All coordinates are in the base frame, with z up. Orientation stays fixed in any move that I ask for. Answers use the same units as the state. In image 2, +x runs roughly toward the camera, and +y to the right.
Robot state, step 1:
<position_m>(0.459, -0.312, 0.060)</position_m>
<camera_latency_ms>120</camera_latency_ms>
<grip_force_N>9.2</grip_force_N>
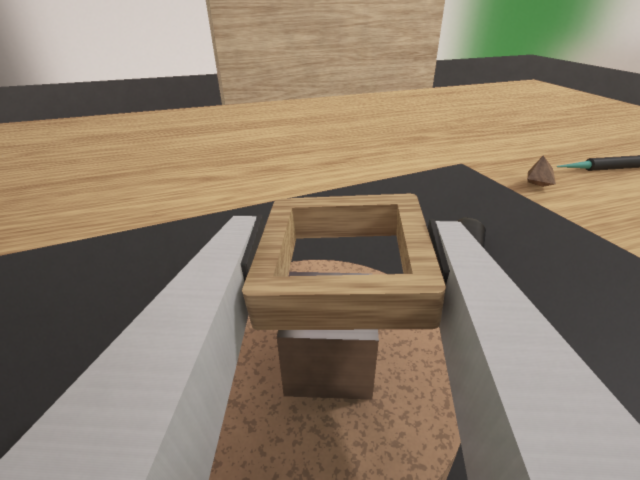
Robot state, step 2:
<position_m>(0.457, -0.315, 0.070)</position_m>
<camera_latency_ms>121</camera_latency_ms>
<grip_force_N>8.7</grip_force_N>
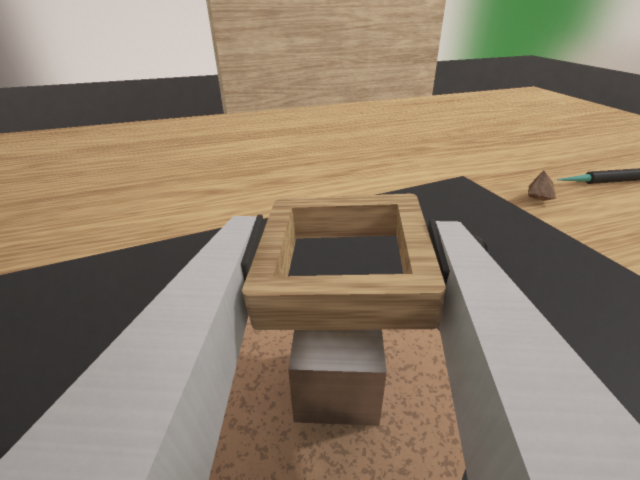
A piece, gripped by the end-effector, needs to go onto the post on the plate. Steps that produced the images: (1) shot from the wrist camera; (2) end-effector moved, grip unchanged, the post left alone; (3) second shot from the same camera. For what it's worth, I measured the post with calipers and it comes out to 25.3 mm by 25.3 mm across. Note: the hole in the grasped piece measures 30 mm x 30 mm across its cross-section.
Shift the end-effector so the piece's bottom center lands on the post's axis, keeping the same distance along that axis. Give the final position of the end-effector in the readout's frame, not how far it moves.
(0.461, -0.317, 0.070)
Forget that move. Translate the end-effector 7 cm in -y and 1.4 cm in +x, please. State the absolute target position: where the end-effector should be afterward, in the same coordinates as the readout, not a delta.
(0.471, -0.385, 0.070)
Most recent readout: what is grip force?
8.7 N
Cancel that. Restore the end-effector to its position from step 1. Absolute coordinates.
(0.459, -0.312, 0.060)
